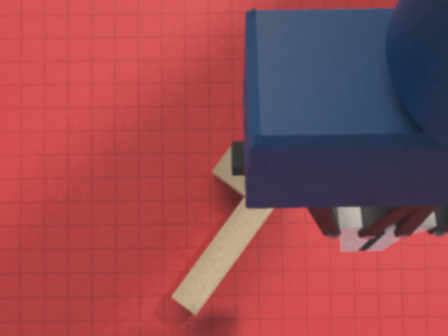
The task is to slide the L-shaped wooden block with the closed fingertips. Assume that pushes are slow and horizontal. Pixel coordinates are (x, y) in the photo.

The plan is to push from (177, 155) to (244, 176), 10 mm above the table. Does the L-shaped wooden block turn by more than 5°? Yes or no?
Yes

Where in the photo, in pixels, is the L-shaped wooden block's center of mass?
(231, 227)

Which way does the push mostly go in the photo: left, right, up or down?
right
